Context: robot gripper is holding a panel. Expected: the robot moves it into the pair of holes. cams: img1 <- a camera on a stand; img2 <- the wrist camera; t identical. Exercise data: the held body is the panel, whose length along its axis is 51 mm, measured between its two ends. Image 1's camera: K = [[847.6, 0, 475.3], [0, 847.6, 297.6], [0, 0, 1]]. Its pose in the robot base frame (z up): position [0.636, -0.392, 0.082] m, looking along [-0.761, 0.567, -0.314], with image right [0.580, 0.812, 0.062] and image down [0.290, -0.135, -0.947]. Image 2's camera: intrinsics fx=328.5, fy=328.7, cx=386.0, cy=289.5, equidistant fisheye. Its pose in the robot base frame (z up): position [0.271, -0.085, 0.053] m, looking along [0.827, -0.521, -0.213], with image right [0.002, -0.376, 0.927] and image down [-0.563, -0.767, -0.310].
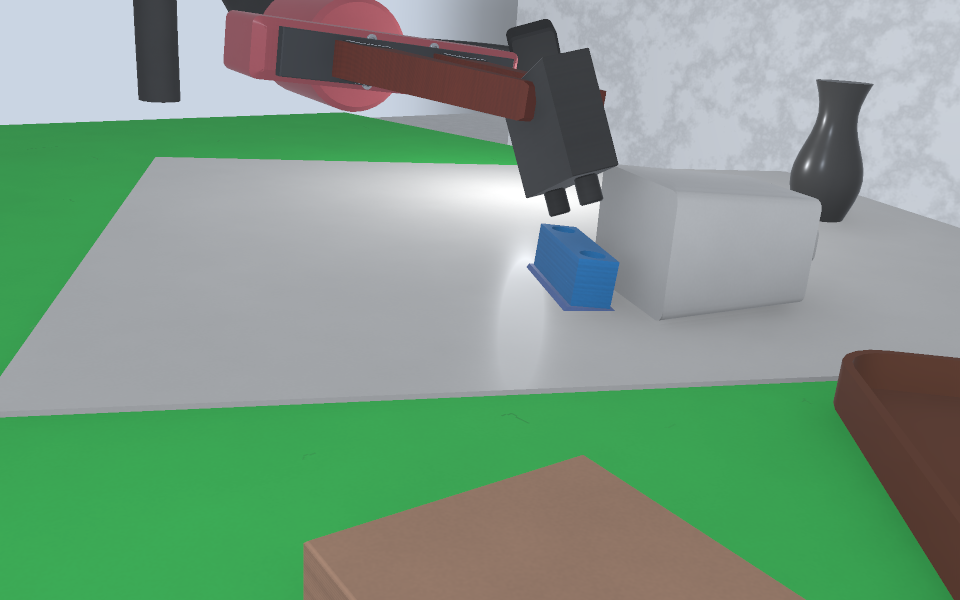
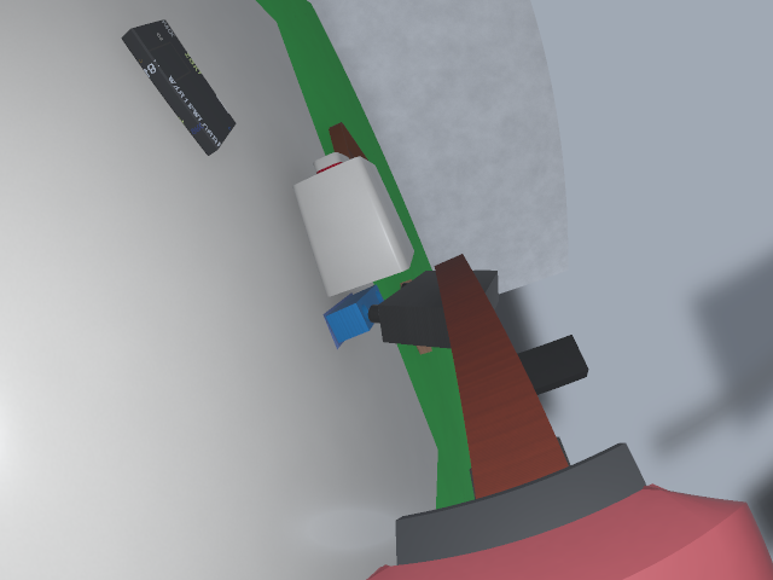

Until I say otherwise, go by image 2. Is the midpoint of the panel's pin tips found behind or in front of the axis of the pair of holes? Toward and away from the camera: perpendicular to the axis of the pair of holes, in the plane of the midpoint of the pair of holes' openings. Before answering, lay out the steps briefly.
Image 2: leading end at [389, 301], pair of holes at [373, 304]
Image 1: leading end at [575, 209], pair of holes at [577, 241]
Let g be the gap along the axis, d the offset away from image 2's camera, and s the offset downward in image 2
s ≈ 1.6 mm
In image 2 it looks 8.1 mm out along the axis: 0.96 g + 0.28 d = 8.1
In image 1 it looks 11.7 mm out along the axis: 0.98 g - 0.21 d - 0.04 s = 11.7
Solving: g = 10.5 mm, d = -7.0 mm
So: In front

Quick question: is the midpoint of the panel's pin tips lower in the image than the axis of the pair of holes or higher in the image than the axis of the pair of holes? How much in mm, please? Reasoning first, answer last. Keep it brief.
Leading end at [389, 301], pair of holes at [373, 304]
Gap along the axis ≈ 10.5 mm
Pushed straight in, it lands at [371, 308]
Its miss has a component of 3.1 px toward the bottom of the picture
Scale that way ≈ 1.89 px/mm
Offset = 3.1 / 1.89 = 1.6 mm
So: 1.6 mm lower

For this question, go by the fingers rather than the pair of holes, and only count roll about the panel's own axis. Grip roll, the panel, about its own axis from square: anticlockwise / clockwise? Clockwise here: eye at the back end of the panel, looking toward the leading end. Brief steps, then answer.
Across its leading end, its midline runs from [388, 293] to [390, 308]
Square in the fingers, that would run from [386, 294] to [391, 307]
So it's rolled about 22° clockwise
So: Clockwise

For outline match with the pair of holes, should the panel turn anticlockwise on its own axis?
No

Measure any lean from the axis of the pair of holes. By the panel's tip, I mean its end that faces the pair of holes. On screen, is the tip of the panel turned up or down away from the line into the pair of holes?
up

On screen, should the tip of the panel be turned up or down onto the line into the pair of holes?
down

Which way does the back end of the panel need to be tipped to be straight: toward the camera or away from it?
The back end needs to be tipped away from the camera.
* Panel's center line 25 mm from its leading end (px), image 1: [558, 143]
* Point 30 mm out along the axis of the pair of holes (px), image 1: [593, 160]
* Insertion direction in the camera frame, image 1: [-0.15, 0.94, 0.30]
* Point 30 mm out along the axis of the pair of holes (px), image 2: [424, 282]
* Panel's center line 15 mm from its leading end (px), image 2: [416, 302]
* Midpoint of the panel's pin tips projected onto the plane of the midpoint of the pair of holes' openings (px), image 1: [570, 236]

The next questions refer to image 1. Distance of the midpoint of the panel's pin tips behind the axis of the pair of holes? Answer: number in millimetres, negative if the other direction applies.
+6.8

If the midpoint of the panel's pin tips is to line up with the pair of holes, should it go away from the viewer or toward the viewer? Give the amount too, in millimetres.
6.8 mm toward
